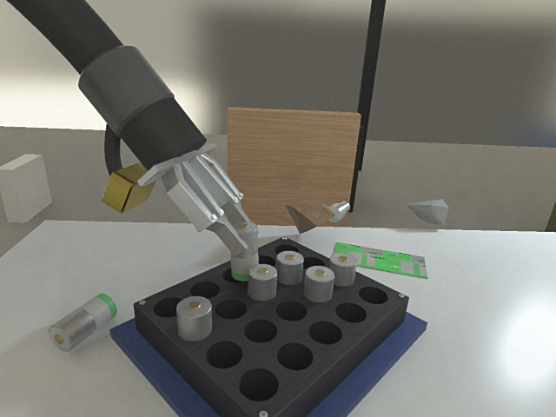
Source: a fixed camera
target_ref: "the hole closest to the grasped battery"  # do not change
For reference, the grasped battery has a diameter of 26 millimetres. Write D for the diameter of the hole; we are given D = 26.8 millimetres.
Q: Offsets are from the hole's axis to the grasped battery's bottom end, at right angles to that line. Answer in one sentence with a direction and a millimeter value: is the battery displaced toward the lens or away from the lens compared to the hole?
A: It is displaced 3.2 mm toward the lens.

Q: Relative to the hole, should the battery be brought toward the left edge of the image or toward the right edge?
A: It should be brought toward the left edge.

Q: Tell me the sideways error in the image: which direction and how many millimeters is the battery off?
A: Right, 8.8 mm

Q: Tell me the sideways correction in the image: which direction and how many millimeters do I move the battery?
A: Left, 8.8 mm

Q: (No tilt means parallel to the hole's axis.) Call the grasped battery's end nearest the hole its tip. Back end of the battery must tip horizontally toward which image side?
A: Right

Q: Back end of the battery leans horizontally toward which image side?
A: Left
